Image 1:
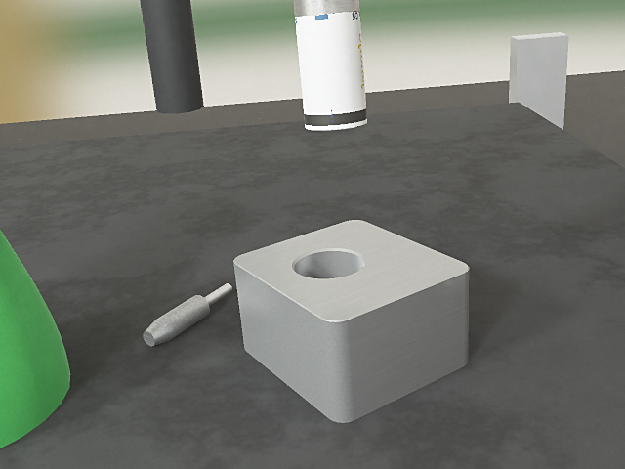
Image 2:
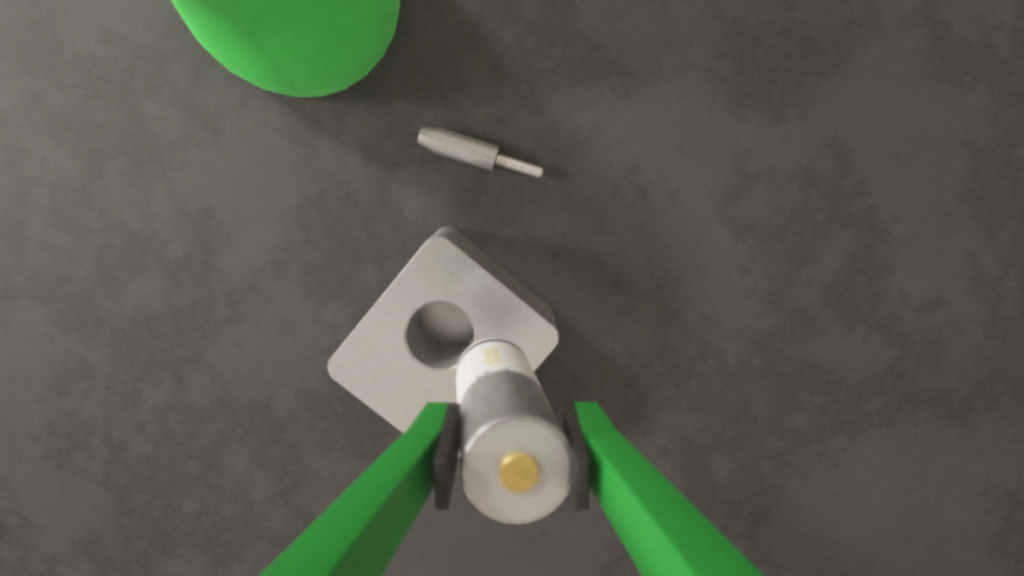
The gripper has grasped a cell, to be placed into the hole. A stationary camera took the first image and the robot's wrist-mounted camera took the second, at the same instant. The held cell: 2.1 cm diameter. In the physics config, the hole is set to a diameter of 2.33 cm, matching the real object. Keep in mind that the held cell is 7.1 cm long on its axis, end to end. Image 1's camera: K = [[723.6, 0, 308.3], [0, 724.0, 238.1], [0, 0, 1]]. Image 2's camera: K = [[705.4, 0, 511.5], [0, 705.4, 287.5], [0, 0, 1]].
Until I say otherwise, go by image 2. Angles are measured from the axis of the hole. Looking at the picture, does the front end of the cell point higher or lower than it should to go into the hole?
lower
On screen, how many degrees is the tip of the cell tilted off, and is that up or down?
3°, down
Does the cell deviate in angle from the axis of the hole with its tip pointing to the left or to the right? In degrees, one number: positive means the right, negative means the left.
-5
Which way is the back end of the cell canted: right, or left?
It's canted right.
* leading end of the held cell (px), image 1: (336,126)
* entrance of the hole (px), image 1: (328,262)
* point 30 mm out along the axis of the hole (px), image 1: (322,177)
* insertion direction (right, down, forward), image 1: [0.08, 0.92, 0.38]
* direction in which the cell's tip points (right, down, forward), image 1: [0.09, 0.96, 0.28]
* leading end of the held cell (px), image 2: (493,374)
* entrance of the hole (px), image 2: (439,336)
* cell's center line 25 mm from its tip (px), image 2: (500,399)
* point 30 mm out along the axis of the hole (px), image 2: (429,361)
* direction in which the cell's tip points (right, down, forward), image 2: [-0.09, -0.13, 0.99]
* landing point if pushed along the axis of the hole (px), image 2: (496,337)
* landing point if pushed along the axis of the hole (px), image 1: (343,240)
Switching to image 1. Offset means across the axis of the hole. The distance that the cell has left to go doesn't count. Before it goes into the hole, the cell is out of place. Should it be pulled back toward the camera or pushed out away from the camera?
Pulled back
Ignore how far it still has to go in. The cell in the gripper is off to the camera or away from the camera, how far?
Away from the camera, 18 mm.
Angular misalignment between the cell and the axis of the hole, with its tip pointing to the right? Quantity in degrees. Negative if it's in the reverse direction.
1
